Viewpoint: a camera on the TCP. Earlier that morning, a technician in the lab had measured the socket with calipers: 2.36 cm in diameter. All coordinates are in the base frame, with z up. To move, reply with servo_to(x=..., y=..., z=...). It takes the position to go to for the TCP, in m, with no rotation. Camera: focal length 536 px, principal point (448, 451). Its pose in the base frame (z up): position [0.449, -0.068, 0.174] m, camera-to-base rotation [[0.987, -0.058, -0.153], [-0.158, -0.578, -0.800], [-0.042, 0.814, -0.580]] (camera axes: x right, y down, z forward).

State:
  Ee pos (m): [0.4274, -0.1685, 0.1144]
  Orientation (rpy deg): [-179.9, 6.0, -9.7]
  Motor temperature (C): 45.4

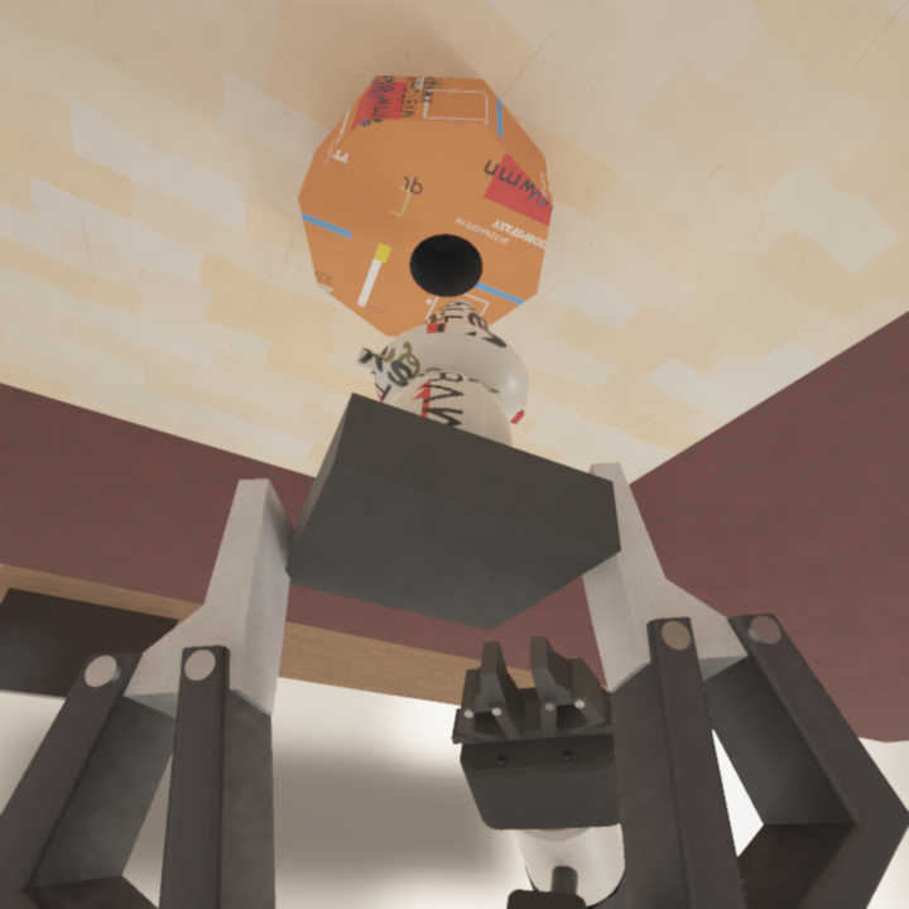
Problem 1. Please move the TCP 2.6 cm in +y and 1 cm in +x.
servo_to(x=0.4374, y=-0.1425, z=0.1144)
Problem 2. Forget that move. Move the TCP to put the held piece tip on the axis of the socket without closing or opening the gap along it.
servo_to(x=0.4226, y=-0.1678, z=0.1144)
